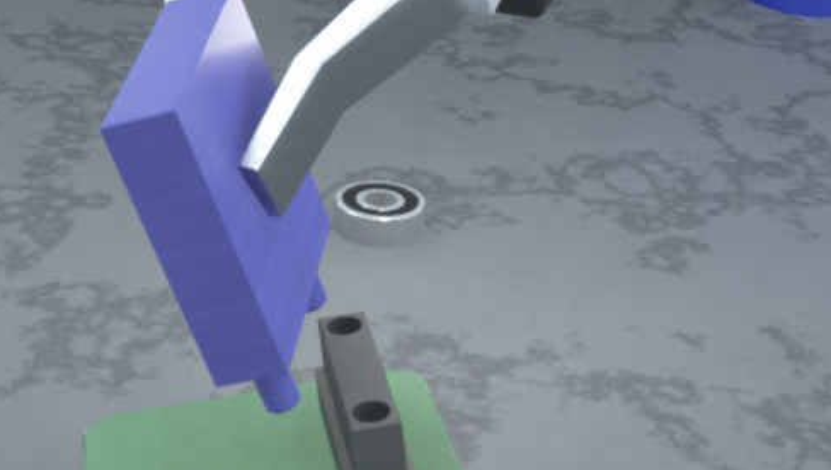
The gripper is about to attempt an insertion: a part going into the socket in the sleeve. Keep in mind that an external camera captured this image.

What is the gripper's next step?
Swing the part's tail end 13 degrees right, pivoting on its tip. Roll it 18 degrees counterclockwise, as seen from its tail end. Shift the part 0.0124 m right. Then push it straight in.

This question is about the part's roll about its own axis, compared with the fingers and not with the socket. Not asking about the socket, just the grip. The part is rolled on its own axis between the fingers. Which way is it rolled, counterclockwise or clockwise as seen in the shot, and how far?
Counterclockwise, 20°

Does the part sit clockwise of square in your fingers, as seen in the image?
No
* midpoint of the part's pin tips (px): (298, 352)
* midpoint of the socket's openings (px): (357, 366)
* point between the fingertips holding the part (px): (197, 178)
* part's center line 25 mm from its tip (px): (258, 258)
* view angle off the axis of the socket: 58 degrees
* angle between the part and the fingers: 70 degrees
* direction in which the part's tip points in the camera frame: [0.36, 0.84, 0.41]
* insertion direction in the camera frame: [0.14, 0.90, 0.42]
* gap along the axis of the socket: 0.0056 m
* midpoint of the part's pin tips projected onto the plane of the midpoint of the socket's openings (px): (301, 373)
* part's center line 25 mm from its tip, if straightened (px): (285, 251)
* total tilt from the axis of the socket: 13 degrees
